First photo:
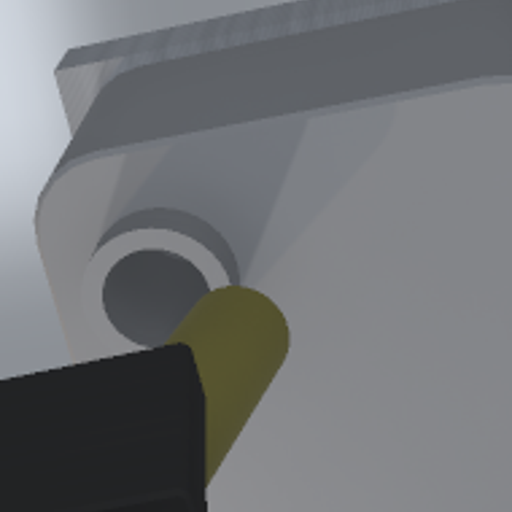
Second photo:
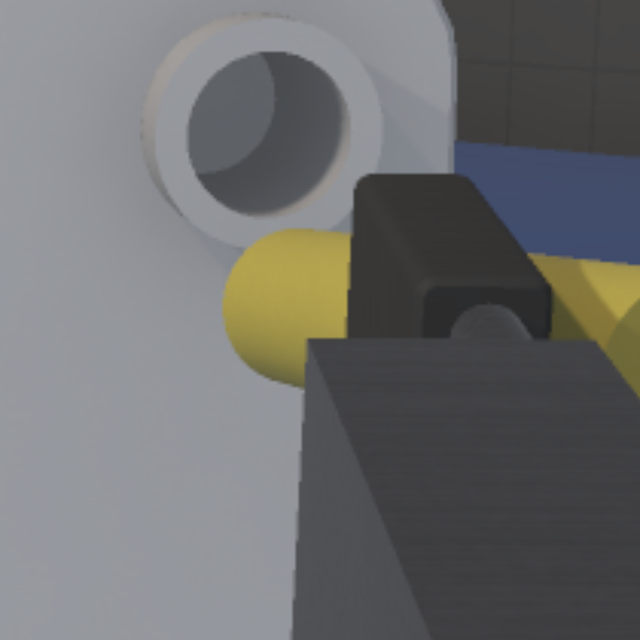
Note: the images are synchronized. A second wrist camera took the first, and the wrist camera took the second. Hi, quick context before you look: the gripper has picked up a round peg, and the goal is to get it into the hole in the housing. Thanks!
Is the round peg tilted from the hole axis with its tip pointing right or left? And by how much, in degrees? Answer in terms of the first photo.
right, 9.0 deg
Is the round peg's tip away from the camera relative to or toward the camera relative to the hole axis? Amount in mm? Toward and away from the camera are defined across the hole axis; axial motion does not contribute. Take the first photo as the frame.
toward, 5.9 mm
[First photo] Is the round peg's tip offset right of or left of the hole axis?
right
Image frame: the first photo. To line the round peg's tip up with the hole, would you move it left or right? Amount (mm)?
left, 11.9 mm
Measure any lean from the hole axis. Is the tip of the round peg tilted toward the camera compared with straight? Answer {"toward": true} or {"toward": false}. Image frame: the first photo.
{"toward": false}
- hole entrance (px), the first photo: x=156, y=299
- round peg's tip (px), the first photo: x=238, y=335
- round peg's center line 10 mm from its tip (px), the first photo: x=217, y=364
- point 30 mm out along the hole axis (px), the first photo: x=118, y=404
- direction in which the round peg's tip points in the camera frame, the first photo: [0.34, -0.41, 0.85]
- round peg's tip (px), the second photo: x=296, y=306
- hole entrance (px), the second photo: x=269, y=135
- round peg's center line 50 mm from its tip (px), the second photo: x=556, y=358
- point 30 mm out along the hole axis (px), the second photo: x=355, y=180
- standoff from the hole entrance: 14.3 mm
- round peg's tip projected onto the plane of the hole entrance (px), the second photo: x=259, y=277
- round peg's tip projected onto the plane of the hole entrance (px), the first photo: x=250, y=288
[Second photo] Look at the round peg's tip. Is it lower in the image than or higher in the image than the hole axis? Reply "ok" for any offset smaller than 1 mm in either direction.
lower
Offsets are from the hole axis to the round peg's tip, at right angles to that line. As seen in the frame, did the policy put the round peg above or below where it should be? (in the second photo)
Below
